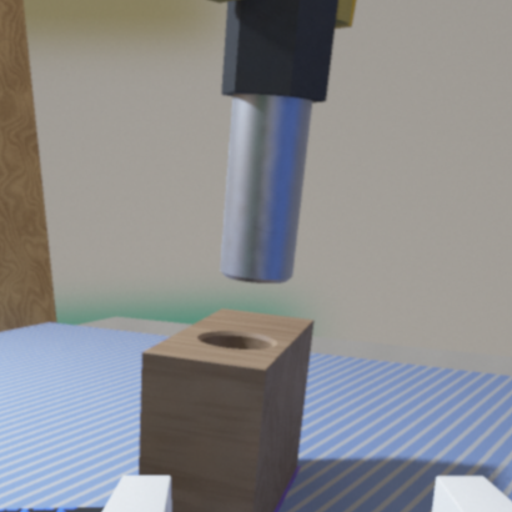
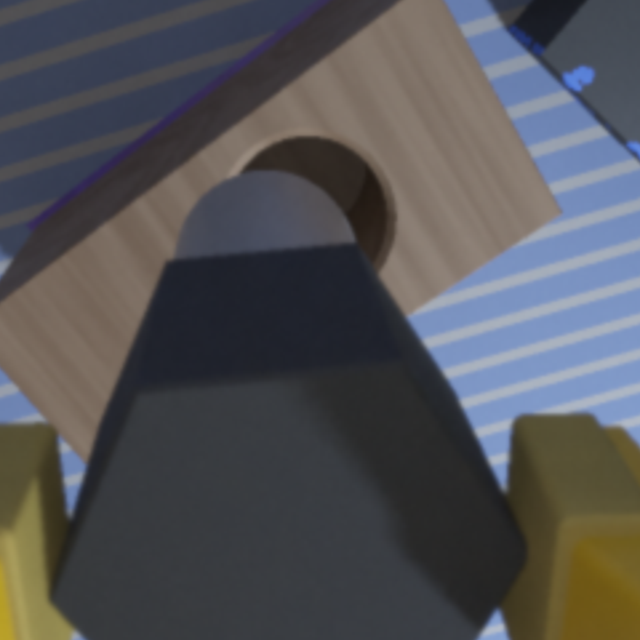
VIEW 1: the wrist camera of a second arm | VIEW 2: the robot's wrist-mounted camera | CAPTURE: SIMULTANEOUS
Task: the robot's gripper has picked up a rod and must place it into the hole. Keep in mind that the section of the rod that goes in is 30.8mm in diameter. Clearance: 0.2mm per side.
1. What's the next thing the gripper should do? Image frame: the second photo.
Shift the rod 7.9 mm to the right. Then push it straight in.

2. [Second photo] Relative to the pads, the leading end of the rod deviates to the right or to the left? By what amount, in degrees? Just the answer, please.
left, 1.5°

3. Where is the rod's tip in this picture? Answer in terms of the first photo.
(255, 277)

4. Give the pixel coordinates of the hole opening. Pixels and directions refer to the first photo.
(237, 339)

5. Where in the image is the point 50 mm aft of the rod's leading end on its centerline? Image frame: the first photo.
(267, 149)

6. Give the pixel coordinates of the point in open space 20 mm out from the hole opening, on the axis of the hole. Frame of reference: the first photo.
(240, 292)

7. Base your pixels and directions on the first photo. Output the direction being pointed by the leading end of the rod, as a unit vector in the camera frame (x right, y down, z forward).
[-0.08, 0.92, 0.39]

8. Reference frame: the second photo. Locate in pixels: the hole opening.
(307, 223)

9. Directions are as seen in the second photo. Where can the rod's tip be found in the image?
(266, 262)

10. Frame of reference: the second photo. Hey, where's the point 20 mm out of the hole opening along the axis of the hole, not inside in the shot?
(310, 251)

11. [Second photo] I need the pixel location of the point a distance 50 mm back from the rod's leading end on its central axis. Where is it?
(273, 355)

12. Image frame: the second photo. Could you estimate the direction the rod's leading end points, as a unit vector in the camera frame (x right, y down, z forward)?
[-0.05, -0.48, 0.88]

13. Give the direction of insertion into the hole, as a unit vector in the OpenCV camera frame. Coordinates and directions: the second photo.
[-0.03, -0.51, 0.86]

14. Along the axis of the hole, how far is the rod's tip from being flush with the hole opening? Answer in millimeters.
26.1 mm

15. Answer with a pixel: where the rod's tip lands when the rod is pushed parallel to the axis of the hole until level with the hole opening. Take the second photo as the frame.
(265, 224)

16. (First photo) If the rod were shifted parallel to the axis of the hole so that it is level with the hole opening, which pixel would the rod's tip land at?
(250, 338)
